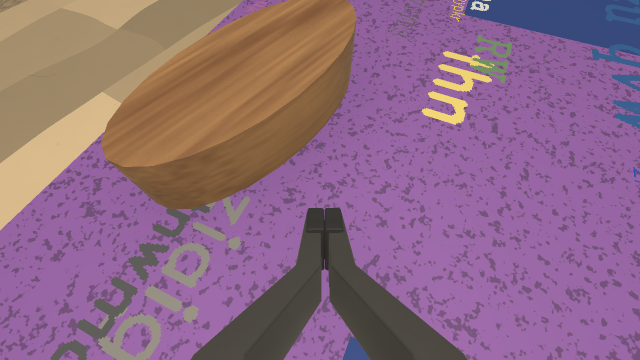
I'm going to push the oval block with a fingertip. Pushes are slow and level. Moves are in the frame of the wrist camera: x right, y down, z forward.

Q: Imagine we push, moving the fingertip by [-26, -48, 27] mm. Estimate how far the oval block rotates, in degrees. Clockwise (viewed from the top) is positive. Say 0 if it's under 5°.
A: 0
